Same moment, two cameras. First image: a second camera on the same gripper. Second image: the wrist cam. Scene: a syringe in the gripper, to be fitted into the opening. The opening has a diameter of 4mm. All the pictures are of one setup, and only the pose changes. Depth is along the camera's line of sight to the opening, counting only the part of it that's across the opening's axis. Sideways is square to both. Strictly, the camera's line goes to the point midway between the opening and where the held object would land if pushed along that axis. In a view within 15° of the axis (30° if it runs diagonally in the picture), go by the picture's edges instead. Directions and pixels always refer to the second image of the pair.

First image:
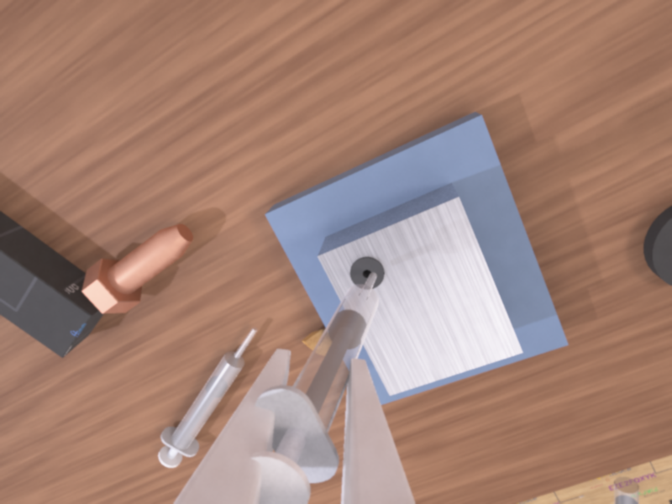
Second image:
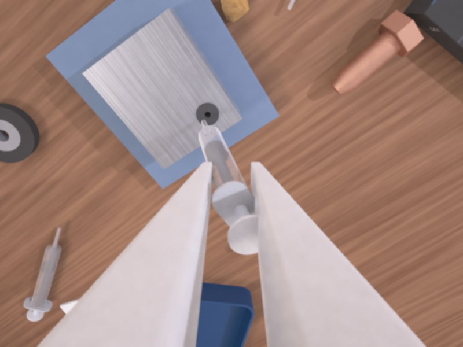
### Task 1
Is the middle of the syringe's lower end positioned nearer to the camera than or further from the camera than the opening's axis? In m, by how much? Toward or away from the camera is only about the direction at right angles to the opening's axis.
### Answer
0.0026 m further
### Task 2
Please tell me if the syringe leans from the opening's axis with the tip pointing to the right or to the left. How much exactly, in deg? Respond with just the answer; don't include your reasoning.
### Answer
8° left
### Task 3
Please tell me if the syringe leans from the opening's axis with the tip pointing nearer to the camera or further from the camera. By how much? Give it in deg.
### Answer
0°
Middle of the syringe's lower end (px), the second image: (203, 121)
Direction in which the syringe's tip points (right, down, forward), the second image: [-0.21, -0.46, 0.87]

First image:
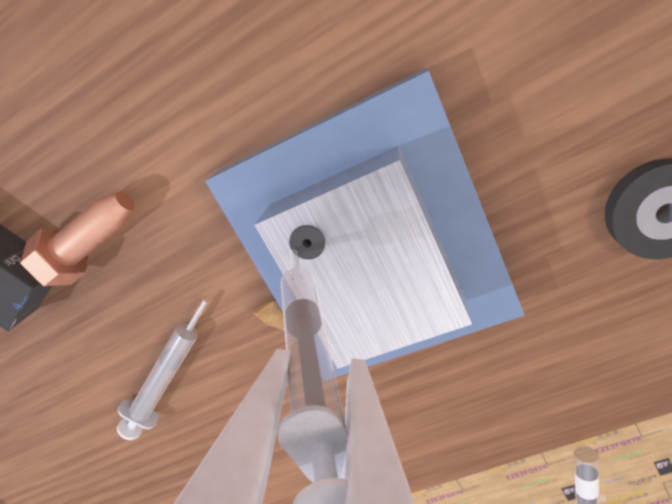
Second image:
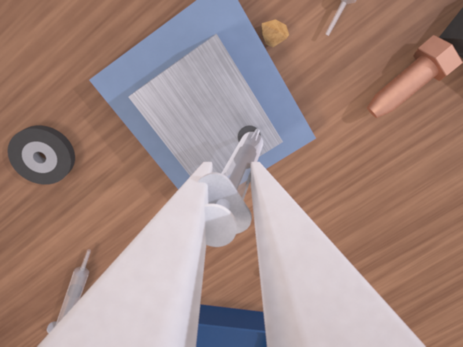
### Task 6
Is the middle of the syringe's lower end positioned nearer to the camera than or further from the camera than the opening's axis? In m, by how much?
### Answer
0.0021 m nearer
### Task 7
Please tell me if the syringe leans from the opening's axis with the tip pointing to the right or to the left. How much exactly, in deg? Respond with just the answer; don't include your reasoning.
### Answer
13° right
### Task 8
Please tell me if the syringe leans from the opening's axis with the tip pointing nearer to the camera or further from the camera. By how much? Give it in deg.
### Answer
6° further
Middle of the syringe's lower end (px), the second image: (257, 130)
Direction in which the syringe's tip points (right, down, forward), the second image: [0.19, -0.38, 0.90]
